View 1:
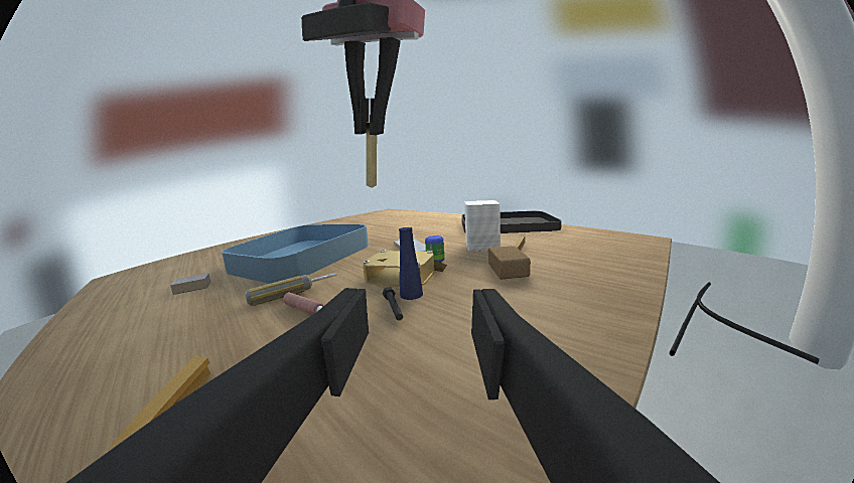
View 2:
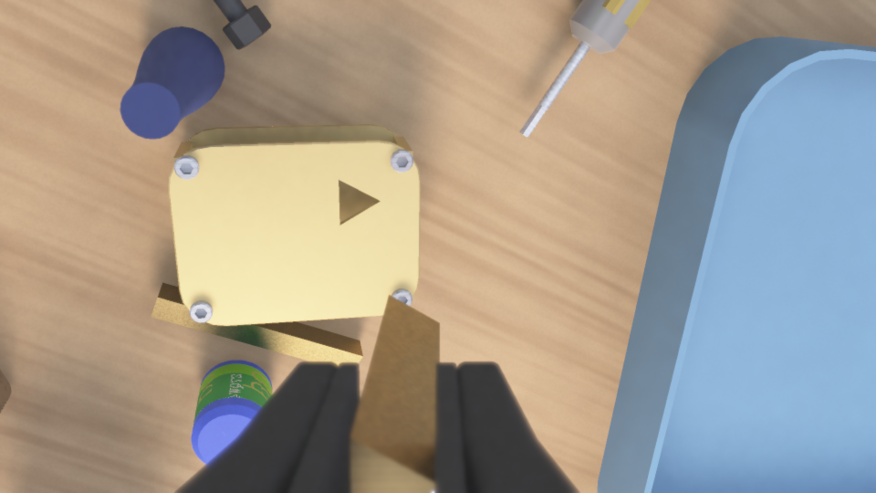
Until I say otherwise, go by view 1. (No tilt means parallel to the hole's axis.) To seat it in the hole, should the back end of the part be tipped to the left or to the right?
left
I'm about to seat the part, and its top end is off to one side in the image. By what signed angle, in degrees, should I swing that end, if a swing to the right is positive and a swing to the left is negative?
-4°
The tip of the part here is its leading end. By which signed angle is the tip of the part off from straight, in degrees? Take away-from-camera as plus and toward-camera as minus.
+15°
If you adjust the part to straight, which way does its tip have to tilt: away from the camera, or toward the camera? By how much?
Toward the camera, 15 degrees
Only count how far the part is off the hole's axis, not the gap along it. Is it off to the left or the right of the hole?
left
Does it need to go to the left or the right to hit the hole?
right
